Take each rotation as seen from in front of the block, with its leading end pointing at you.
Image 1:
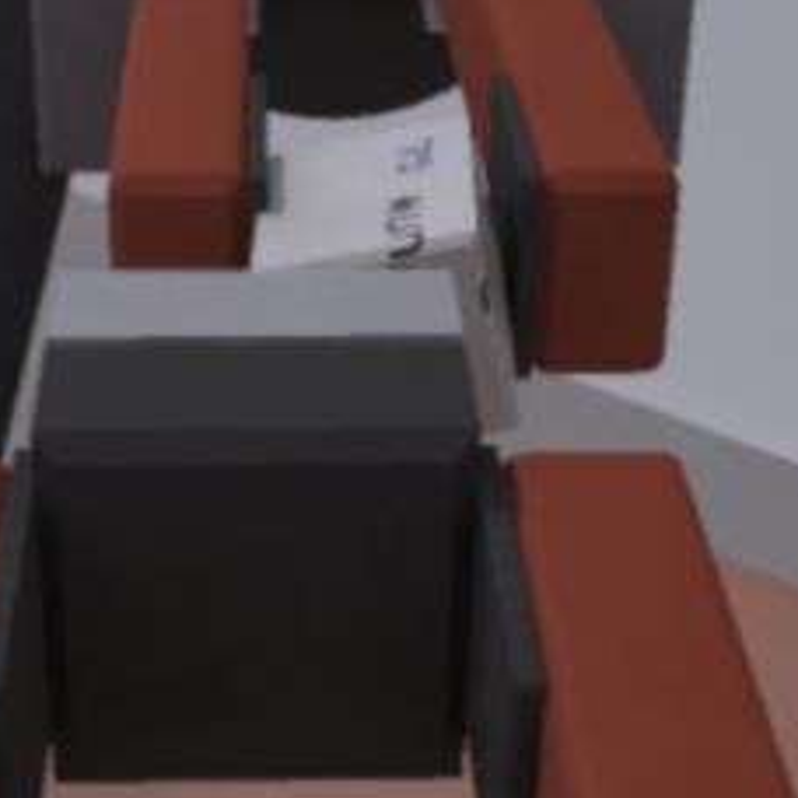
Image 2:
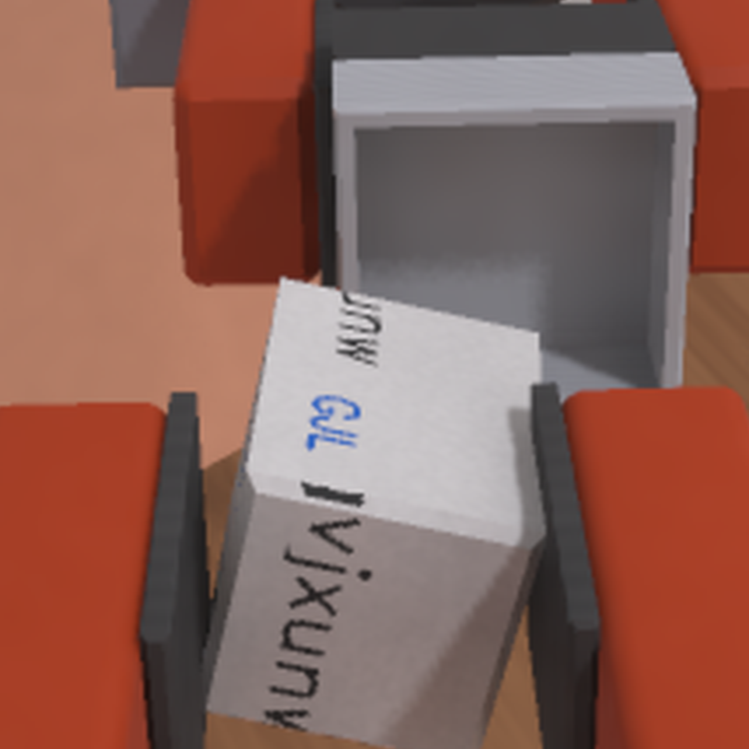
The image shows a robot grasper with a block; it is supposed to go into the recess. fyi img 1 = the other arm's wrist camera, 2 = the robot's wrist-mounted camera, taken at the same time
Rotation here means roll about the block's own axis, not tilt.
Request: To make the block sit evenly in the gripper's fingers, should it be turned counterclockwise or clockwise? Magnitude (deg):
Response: 14° clockwise
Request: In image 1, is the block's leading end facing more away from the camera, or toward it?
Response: toward
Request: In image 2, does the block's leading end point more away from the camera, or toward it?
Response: away
